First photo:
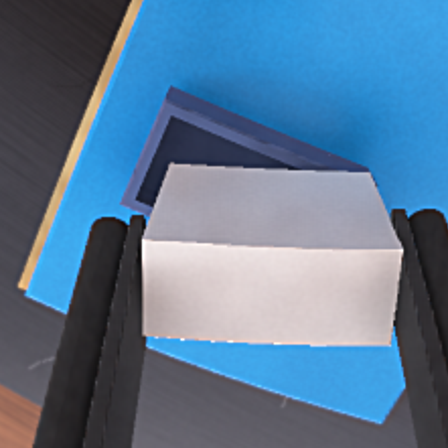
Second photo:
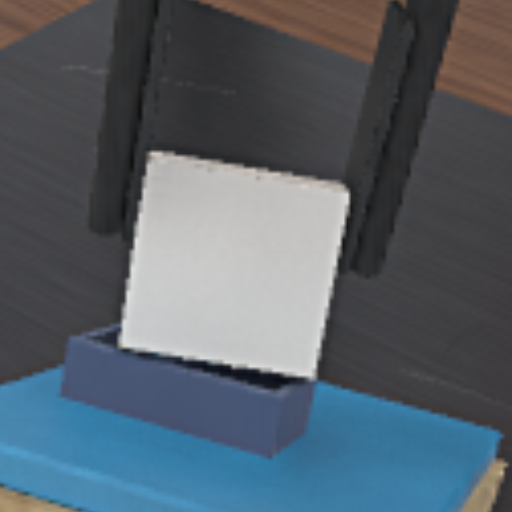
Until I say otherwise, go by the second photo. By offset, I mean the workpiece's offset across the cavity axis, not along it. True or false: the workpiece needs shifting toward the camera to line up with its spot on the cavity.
False
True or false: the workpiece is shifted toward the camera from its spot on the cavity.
True
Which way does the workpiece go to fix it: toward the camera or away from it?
Away from the camera, 1.0 mm.
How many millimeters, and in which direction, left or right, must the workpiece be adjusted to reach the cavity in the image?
3.1 mm, left
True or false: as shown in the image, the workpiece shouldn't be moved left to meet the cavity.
False
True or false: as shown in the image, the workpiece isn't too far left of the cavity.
True
